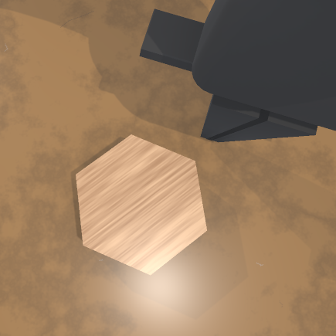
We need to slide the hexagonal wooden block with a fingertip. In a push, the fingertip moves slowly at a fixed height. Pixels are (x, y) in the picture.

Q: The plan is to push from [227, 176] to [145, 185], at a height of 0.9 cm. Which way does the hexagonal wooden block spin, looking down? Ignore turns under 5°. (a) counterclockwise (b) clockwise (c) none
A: a
